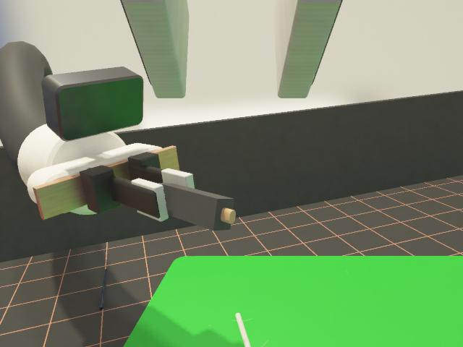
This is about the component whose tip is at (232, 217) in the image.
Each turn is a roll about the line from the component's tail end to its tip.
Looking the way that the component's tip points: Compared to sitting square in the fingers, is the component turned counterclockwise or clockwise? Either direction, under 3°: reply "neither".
Counterclockwise
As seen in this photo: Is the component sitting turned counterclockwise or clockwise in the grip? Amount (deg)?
Clockwise, 20°
